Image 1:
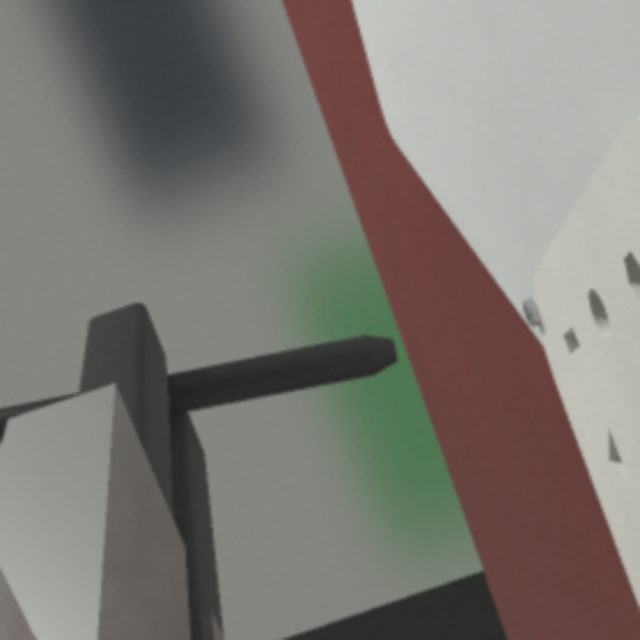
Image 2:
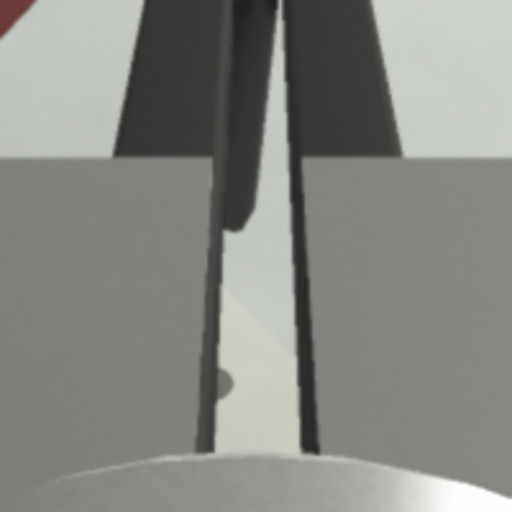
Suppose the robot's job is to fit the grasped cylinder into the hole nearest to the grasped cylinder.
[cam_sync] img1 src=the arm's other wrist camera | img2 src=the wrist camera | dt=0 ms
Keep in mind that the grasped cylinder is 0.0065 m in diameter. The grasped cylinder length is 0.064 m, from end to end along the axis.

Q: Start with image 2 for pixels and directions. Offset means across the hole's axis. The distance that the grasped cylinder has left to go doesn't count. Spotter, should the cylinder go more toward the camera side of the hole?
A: Yes

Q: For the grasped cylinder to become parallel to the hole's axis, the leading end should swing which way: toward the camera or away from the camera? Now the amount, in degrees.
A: 3° away

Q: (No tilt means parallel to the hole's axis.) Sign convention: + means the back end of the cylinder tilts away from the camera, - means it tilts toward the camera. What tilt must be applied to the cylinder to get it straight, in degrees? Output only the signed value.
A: -3

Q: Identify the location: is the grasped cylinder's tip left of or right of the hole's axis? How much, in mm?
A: 3.1 mm right

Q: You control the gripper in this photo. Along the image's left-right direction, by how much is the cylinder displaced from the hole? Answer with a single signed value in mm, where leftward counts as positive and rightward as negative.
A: -3.1 mm
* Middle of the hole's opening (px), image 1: [599, 313]
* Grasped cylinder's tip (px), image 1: [395, 349]
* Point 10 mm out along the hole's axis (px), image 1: [531, 332]
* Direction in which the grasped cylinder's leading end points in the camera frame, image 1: [0.96, -0.21, -0.17]
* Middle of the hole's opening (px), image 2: [210, 383]
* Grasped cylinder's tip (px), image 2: [232, 225]
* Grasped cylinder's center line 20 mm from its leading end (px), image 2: [245, 109]
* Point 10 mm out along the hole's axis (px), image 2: [210, 333]
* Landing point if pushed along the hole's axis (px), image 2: [229, 378]
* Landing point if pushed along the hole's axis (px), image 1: [592, 292]
